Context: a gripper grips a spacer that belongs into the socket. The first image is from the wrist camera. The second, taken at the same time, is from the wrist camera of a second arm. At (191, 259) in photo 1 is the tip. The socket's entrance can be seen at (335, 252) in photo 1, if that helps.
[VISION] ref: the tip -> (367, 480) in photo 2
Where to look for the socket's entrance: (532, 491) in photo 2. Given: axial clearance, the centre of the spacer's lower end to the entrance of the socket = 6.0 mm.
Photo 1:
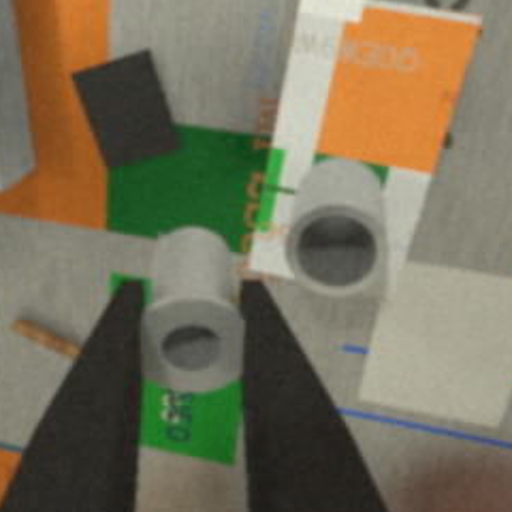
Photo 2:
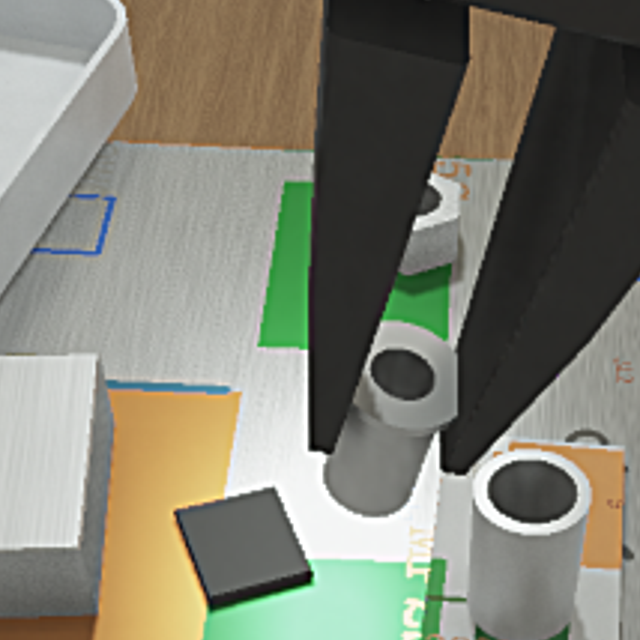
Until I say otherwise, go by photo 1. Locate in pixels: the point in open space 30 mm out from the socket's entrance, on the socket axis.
(332, 321)

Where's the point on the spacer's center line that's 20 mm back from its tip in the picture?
(191, 314)

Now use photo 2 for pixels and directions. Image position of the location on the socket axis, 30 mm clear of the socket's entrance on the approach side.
(544, 372)

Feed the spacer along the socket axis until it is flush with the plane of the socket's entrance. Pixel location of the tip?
(368, 502)

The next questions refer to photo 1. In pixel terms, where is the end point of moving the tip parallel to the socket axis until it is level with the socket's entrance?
(197, 248)

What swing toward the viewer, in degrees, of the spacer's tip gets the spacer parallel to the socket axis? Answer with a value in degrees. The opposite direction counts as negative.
-5

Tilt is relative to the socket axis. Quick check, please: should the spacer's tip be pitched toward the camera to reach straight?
No

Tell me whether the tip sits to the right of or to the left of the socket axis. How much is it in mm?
31.6 mm left

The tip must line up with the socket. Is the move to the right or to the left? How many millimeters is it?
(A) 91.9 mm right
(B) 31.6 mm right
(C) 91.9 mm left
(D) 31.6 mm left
B

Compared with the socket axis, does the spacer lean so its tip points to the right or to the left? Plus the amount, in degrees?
14° left

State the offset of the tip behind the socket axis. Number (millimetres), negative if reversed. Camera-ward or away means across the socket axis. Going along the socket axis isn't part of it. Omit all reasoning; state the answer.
8.9

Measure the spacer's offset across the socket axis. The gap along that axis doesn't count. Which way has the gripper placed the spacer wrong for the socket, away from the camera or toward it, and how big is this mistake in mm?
Away from the camera, 8.9 mm.
